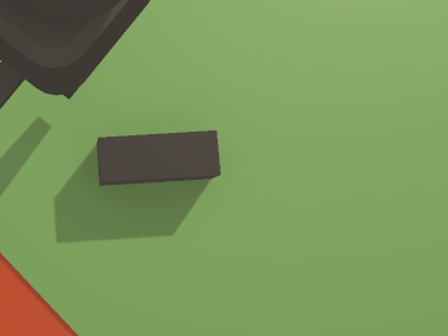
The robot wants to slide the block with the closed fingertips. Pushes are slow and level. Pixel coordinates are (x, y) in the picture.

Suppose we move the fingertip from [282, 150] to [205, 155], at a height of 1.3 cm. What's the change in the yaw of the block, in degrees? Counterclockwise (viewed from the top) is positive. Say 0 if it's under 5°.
0
